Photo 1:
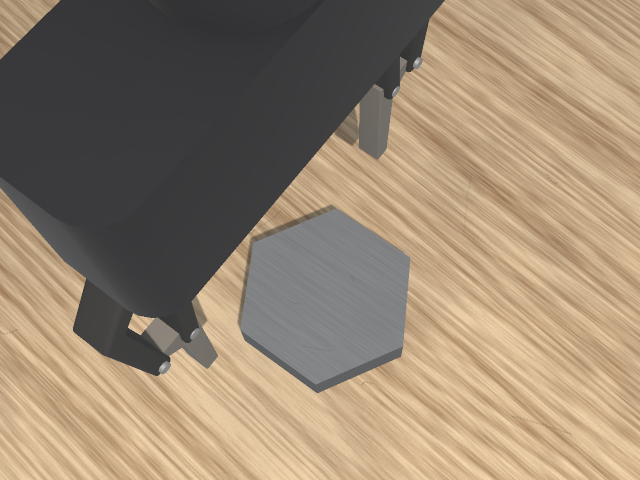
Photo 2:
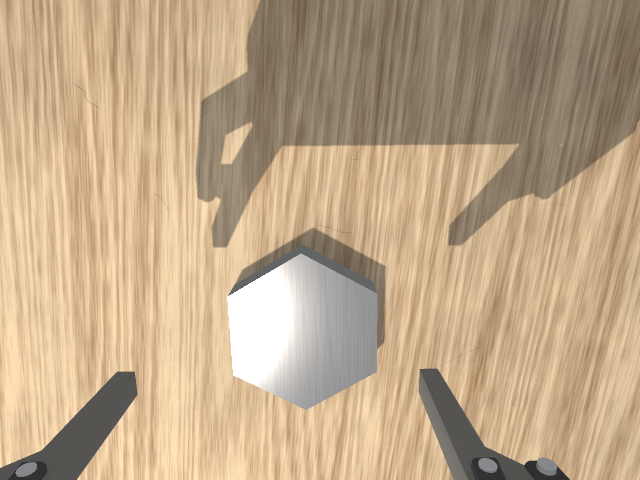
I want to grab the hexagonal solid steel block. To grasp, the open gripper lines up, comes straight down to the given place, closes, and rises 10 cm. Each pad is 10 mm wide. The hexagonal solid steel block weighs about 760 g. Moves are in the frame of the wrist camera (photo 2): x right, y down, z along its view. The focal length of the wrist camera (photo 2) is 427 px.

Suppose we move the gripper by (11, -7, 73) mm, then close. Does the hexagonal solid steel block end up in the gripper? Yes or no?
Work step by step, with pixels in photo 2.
Open fingertips: (212, 326) and (407, 324)
Their height above the table: 7 mm
Way in: clear.
The fingers overlap it by 12 mm from their tips.
Width at the pads: 76 mm
Once gripped, the pads press on it head-on.
Weight: about 760 g
Center of mass: (304, 327), 2 mm horizontally from the middle of where it's gripped
The pads can hold that.
Answer: Yes

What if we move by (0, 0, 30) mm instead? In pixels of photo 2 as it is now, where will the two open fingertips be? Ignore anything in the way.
(164, 361) and (403, 358)

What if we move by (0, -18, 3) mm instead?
(139, 334) and (417, 331)
